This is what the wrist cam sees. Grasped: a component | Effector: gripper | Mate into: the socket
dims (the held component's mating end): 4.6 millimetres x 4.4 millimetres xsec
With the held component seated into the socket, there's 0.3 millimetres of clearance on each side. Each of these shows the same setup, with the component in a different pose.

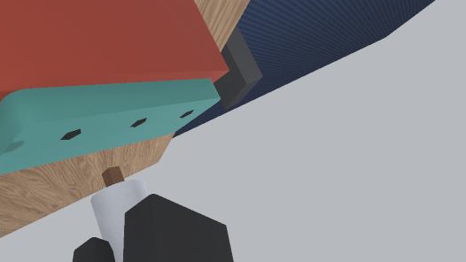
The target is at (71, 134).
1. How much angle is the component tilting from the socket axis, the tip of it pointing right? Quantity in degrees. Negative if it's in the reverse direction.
6
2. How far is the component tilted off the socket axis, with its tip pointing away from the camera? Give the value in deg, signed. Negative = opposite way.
12

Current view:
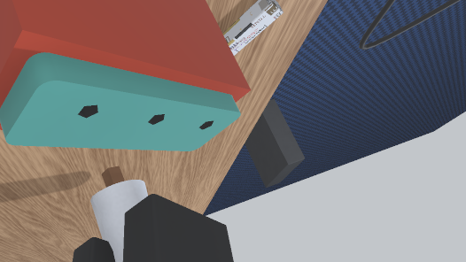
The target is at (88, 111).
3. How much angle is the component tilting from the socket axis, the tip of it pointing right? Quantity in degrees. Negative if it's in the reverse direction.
0
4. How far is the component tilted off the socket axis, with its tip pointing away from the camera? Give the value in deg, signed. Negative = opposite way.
0

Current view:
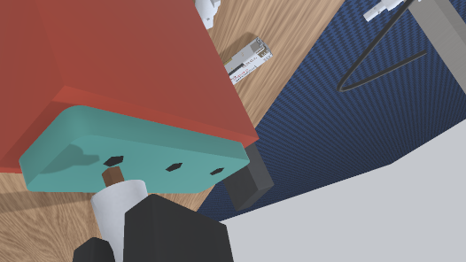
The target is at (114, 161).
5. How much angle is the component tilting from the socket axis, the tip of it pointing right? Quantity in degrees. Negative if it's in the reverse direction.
-1
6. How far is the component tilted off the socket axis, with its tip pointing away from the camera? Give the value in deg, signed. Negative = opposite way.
-1

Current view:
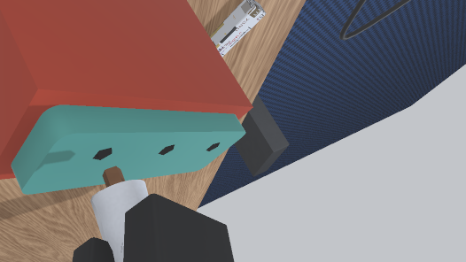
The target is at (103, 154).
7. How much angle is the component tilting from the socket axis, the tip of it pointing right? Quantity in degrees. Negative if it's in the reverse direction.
5
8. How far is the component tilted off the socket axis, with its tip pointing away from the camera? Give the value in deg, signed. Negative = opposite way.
1

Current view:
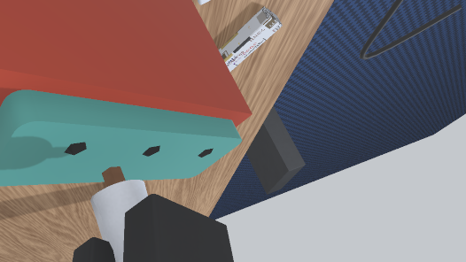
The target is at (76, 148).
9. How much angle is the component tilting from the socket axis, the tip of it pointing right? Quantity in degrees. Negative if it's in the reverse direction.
1
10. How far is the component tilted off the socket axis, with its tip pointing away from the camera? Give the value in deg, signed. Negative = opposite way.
-1

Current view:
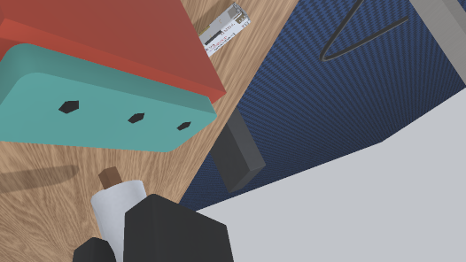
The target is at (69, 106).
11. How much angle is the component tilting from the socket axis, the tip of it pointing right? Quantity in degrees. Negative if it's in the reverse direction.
-2
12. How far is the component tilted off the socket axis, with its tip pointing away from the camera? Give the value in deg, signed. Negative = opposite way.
-2

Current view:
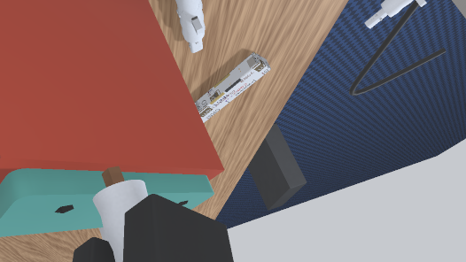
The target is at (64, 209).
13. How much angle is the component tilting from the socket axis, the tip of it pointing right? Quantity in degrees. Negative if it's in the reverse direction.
-1
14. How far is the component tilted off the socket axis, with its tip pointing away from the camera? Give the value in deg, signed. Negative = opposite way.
-2

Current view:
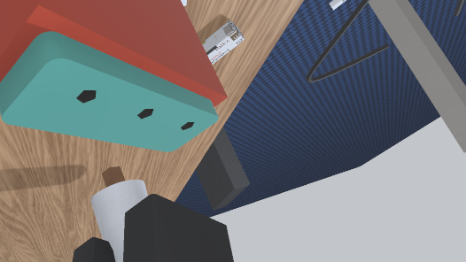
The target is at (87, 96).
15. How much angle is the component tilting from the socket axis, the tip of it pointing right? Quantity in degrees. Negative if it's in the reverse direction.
0
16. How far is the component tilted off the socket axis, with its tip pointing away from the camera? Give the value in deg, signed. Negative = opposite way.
0
